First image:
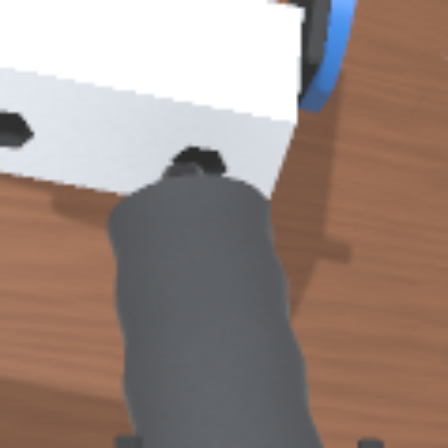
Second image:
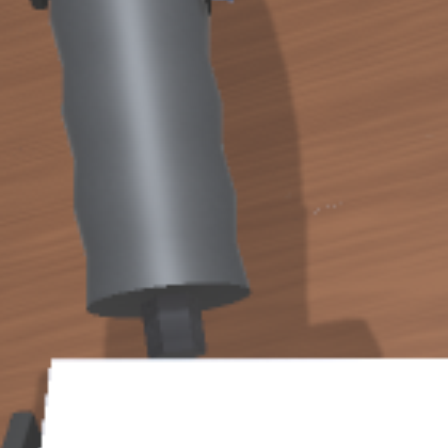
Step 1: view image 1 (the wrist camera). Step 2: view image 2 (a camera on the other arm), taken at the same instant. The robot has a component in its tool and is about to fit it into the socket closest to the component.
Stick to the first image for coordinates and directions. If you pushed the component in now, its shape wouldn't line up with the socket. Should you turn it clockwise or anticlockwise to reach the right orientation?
Turn it clockwise.
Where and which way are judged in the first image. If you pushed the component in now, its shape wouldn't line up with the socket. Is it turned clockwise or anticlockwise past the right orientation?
It's turned anticlockwise past it.
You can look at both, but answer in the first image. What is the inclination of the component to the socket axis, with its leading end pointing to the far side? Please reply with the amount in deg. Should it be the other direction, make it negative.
9.8
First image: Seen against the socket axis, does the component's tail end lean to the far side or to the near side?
Near side
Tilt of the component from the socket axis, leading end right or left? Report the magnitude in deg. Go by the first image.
10.5° left
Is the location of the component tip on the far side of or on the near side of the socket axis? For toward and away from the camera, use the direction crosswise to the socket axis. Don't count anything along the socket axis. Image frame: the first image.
Near side
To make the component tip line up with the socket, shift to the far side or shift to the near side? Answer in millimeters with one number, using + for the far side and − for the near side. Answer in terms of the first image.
1.0
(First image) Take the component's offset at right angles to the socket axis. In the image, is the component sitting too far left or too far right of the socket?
Left
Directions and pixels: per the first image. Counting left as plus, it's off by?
1.5 mm
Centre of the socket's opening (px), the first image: (199, 165)
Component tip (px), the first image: (182, 182)
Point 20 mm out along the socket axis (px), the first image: (182, 325)
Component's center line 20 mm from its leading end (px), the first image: (206, 326)
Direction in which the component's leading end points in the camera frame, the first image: [-0.14, -0.79, 0.60]
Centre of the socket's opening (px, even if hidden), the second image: (161, 391)
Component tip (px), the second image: (177, 356)
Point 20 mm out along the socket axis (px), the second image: (175, 214)
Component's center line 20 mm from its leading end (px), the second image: (151, 169)
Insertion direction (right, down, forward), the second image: [0.00, 0.94, -0.33]
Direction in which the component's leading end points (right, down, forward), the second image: [0.17, 0.97, -0.15]
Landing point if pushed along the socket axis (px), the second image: (175, 388)
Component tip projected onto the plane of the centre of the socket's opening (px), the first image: (185, 156)
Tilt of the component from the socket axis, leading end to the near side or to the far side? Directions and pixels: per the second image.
Far side
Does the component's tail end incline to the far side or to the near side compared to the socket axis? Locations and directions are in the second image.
Near side
